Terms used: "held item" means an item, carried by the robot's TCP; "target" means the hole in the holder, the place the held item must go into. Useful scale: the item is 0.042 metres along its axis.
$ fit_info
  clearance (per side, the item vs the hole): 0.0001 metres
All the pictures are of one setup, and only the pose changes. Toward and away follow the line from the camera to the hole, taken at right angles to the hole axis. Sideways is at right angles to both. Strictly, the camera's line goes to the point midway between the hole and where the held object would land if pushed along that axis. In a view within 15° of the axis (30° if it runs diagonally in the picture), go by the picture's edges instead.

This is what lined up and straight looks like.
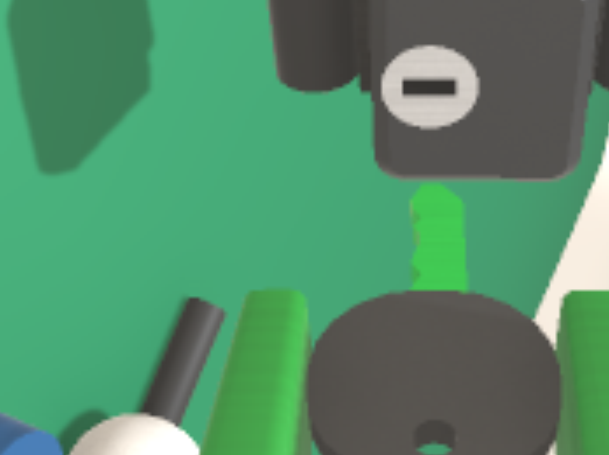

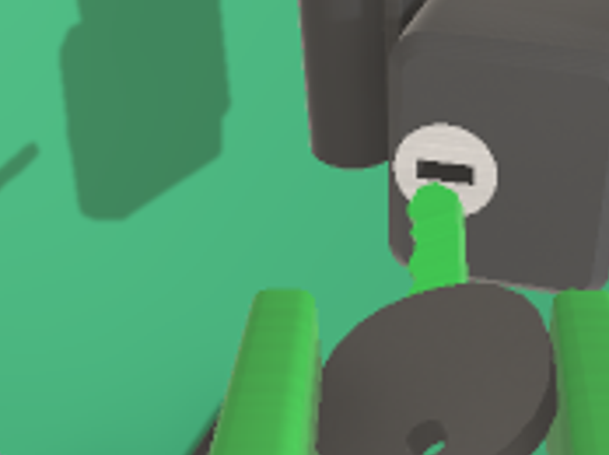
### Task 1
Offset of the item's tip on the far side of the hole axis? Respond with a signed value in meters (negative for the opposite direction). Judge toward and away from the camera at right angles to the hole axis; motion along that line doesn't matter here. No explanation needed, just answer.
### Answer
-0.0016
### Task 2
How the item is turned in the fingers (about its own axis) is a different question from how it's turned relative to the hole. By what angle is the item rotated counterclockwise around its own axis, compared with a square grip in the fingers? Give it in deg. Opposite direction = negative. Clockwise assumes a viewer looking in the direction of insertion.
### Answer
21.6
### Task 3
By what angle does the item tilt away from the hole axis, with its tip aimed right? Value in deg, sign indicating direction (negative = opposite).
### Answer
-15.1
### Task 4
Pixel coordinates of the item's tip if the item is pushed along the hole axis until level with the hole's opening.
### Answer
[445, 159]
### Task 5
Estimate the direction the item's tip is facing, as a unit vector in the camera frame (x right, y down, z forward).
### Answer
[0.00, -0.76, 0.65]

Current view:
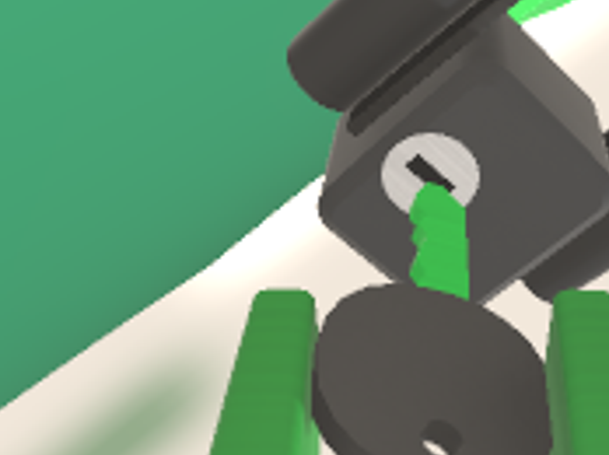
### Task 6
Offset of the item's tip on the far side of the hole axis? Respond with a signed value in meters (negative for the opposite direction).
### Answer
-0.0073
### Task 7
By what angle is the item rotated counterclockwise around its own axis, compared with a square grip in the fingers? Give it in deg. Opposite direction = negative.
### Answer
-19.2
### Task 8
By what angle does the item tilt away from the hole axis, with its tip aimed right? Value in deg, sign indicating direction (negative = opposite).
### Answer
-2.4
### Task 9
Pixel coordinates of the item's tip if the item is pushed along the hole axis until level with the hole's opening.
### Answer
[435, 127]
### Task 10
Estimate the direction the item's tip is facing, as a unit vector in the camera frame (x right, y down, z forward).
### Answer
[0.00, -0.76, 0.65]

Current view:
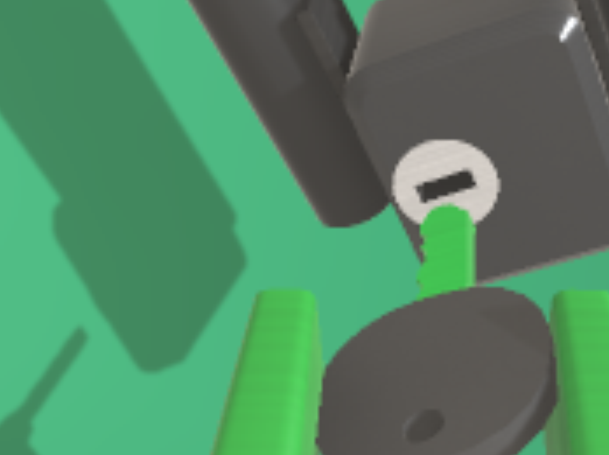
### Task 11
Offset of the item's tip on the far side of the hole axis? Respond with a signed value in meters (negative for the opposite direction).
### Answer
-0.0001
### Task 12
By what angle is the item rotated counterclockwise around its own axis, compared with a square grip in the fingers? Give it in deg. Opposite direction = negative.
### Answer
21.8
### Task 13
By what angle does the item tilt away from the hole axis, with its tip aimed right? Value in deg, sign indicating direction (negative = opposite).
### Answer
0.1
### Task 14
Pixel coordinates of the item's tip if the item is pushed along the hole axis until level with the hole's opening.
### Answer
[445, 185]
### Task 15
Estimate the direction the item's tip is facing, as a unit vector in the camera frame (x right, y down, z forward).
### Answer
[0.05, -0.68, 0.73]

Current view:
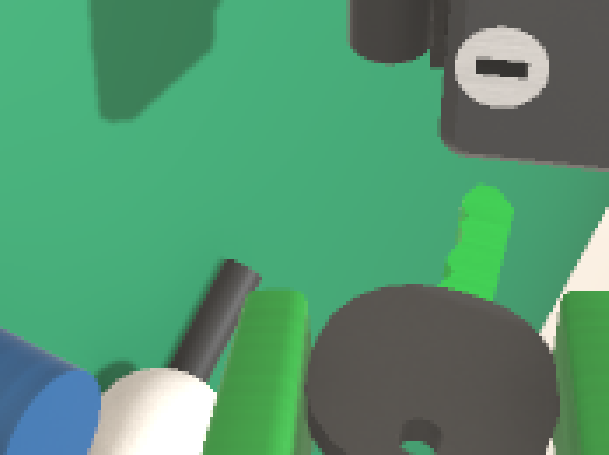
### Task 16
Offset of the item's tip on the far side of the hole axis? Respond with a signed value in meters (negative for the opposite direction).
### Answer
0.0003
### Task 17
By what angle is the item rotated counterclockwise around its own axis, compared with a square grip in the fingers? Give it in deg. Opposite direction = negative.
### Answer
-7.7
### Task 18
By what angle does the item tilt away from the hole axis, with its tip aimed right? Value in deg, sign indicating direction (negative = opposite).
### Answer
8.3
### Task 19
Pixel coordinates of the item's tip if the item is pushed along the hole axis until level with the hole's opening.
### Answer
[489, 69]
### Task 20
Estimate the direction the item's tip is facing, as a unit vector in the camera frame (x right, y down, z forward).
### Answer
[0.21, -0.75, 0.62]

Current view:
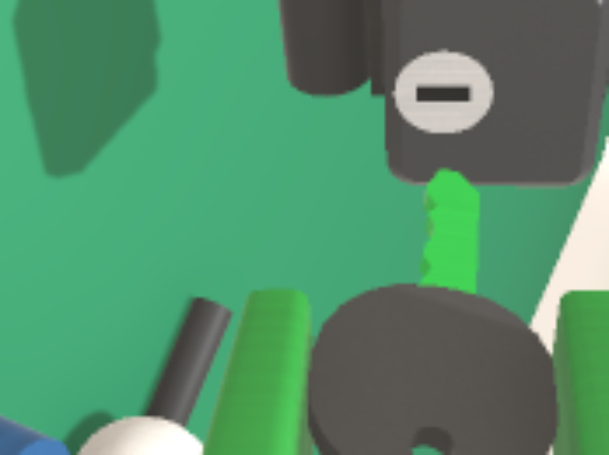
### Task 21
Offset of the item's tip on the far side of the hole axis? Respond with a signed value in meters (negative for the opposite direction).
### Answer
-0.0021
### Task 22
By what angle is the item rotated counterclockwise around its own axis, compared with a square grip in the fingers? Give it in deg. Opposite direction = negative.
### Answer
-9.4
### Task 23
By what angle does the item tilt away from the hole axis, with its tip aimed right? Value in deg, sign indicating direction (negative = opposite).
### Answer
3.8
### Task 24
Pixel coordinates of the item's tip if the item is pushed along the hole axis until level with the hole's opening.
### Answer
[444, 80]
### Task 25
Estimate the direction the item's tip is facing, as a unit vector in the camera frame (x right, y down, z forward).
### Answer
[0.06, -0.81, 0.58]

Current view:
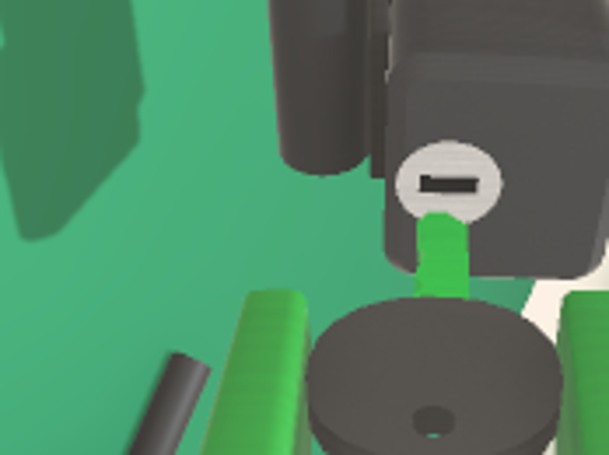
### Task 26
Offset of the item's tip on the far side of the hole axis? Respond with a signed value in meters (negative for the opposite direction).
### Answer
-0.0001
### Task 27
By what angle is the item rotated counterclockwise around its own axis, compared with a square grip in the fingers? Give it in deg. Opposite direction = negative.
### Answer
-0.1
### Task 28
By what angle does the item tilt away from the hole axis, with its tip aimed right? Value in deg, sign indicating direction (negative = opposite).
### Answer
0.9
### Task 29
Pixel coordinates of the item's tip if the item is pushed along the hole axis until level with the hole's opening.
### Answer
[436, 184]
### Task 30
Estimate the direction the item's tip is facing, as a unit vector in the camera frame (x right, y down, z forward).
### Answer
[0.02, -0.65, 0.76]

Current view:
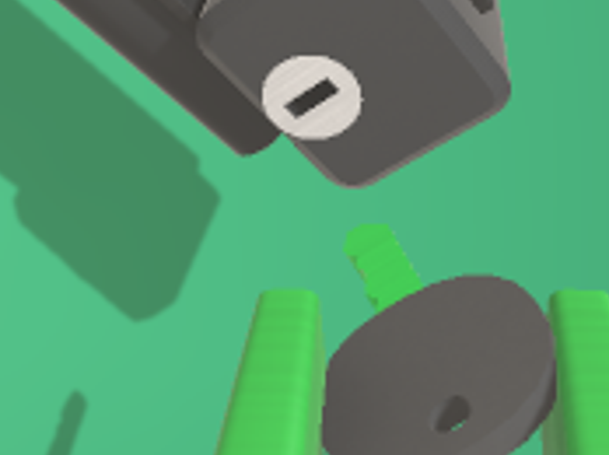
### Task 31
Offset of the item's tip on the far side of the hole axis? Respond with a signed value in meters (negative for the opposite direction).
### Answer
0.0052
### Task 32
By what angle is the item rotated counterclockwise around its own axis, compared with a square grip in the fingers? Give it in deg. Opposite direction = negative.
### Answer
26.4
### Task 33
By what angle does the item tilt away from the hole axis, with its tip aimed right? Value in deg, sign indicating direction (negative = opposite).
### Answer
-14.2
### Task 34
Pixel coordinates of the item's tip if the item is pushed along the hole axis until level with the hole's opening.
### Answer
[366, 136]
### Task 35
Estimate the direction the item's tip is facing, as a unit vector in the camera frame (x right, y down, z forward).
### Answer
[-0.28, -0.58, 0.76]
